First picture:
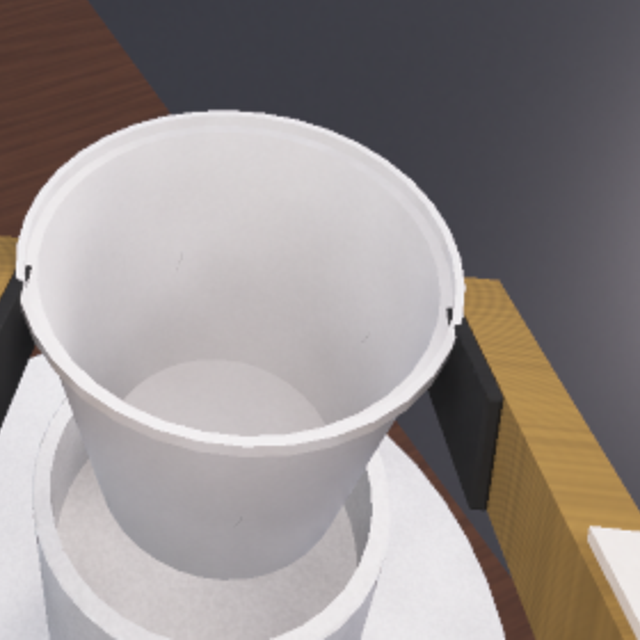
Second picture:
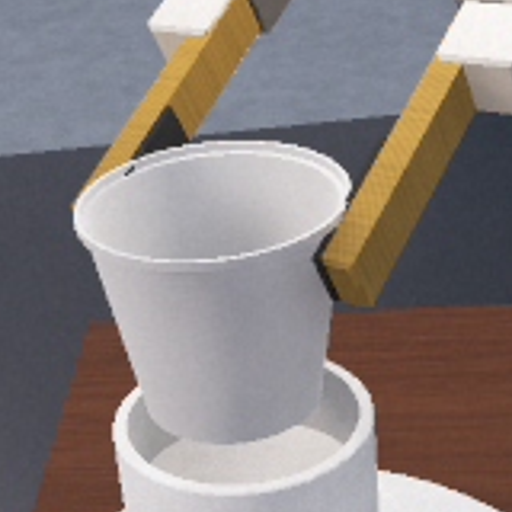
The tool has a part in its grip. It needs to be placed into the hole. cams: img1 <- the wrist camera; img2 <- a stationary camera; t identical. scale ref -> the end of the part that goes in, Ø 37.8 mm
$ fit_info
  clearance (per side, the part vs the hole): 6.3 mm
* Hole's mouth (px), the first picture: [209, 479]
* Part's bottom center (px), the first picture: [219, 459]
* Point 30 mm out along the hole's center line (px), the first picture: [217, 362]
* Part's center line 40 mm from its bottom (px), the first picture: [233, 286]
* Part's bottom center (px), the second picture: [233, 392]
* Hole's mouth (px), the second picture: [241, 414]
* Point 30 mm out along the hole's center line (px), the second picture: [228, 293]
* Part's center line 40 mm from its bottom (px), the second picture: [214, 227]
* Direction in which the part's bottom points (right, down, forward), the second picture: [0.14, 0.89, 0.44]
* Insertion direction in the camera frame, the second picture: [0.13, 0.89, 0.43]
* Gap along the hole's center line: 5 mm
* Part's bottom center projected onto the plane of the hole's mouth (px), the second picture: [235, 414]
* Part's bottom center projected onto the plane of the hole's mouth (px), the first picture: [217, 478]
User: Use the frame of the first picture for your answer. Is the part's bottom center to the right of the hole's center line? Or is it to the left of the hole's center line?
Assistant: Right
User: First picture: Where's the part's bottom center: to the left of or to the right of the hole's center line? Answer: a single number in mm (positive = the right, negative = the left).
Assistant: +1
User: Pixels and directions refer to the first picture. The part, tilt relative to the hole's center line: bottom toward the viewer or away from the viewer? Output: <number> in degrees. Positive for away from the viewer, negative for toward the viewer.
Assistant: 0
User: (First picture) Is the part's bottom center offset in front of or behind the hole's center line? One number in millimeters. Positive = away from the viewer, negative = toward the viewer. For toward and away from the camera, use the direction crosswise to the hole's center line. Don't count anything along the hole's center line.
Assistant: 0
